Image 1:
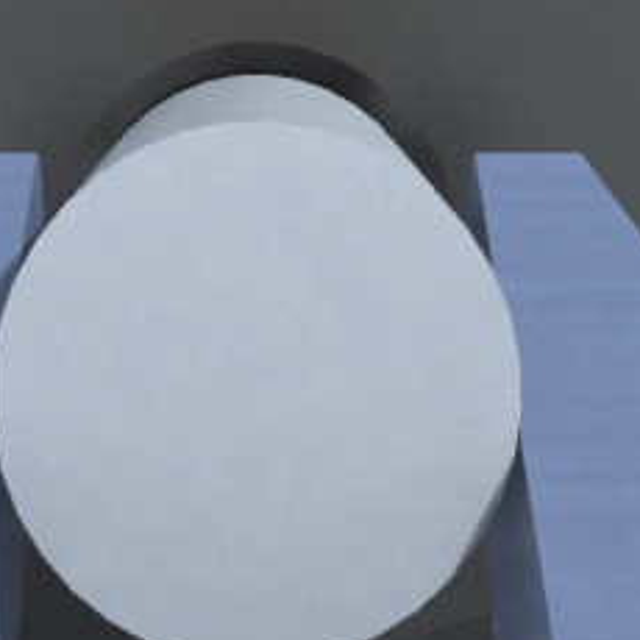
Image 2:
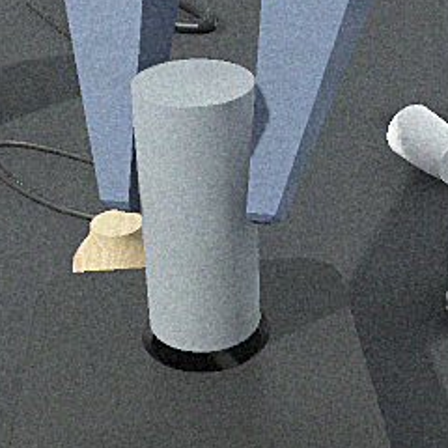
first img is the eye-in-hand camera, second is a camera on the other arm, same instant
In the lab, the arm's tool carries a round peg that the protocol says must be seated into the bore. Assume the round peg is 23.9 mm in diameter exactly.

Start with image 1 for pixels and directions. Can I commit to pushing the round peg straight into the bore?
Yes. It's lined up and straight, so guide it straight in.
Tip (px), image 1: (256, 255)
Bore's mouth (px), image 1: (255, 248)
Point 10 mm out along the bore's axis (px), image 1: (254, 265)
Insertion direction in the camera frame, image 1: [0.00, 0.11, 0.99]
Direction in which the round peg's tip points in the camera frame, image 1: [0.00, 0.12, 0.99]
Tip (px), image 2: (205, 317)
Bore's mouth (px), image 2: (206, 331)
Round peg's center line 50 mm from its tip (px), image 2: (194, 107)
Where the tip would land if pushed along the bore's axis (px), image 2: (205, 331)
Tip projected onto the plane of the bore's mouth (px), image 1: (256, 249)

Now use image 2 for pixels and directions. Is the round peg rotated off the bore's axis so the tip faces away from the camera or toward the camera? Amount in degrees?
0°
